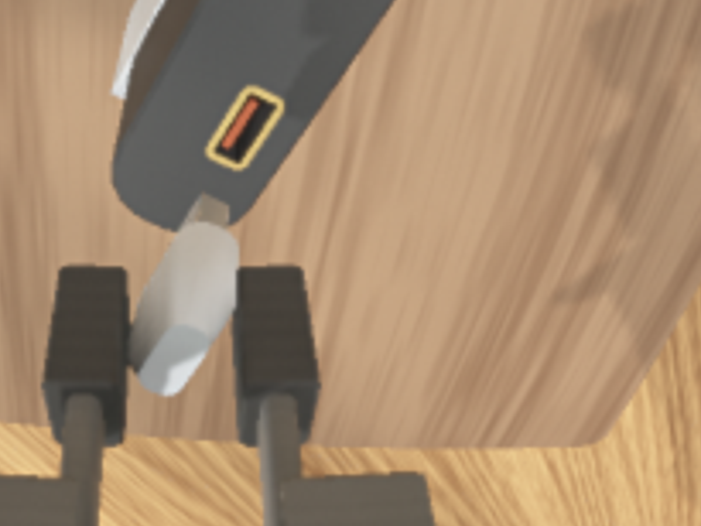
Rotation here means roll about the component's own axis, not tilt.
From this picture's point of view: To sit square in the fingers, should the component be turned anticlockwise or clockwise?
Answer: Anticlockwise
